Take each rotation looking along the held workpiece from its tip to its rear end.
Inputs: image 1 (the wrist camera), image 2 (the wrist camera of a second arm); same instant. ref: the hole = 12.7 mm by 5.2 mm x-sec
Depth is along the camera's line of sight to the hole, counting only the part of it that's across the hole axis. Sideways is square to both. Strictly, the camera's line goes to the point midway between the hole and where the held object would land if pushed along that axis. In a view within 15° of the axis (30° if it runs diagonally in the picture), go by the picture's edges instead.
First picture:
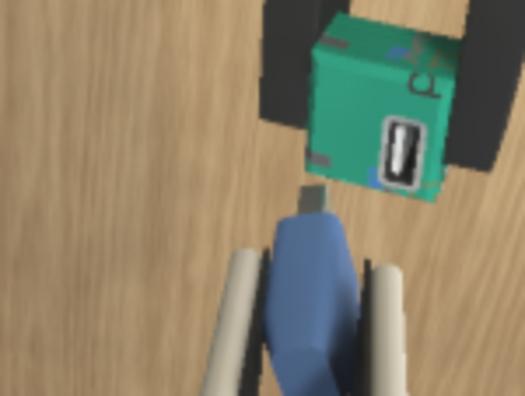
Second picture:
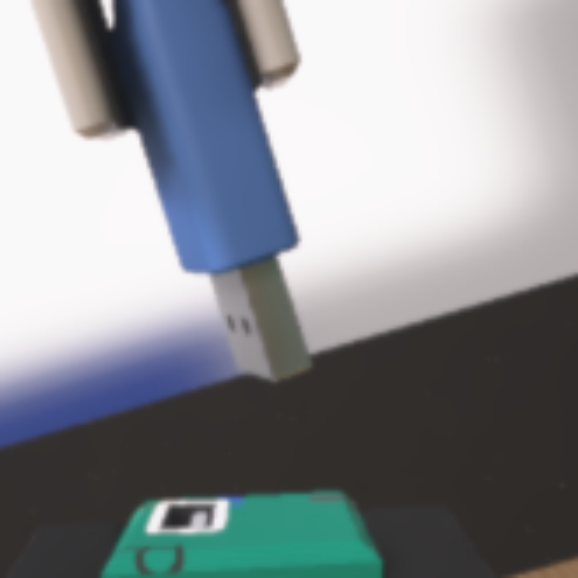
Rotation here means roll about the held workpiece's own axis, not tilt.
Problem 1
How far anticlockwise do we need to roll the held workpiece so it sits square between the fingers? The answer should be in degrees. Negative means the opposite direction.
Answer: 18
